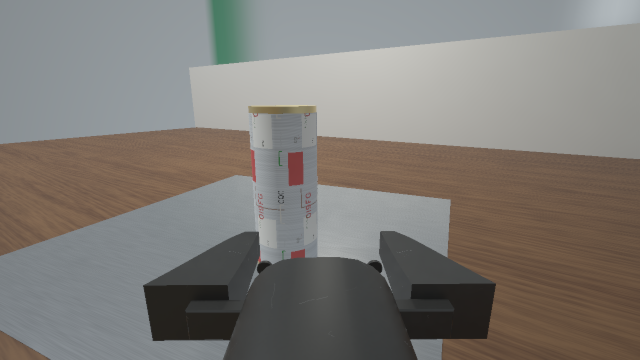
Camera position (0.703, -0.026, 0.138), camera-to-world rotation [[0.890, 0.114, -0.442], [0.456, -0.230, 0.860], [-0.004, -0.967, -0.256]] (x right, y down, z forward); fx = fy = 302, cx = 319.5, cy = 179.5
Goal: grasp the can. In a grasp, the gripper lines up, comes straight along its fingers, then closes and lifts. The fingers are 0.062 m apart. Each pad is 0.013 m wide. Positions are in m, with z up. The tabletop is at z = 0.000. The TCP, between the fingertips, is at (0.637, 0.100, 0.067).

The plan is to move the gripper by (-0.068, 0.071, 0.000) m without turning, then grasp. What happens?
It's held firmly, and lifts cleanly.

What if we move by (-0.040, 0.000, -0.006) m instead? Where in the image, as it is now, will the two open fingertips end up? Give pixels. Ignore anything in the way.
(205, 238) and (311, 237)

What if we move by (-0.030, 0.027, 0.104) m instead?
(236, 39) and (349, 38)

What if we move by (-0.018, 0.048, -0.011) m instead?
(283, 224) and (373, 223)

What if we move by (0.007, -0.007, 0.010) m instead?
(260, 233) and (389, 233)

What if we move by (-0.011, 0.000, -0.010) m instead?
(244, 255) and (359, 254)

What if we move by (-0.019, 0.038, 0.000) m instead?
(272, 212) and (367, 212)

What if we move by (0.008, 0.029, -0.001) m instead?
(302, 227) and (407, 226)
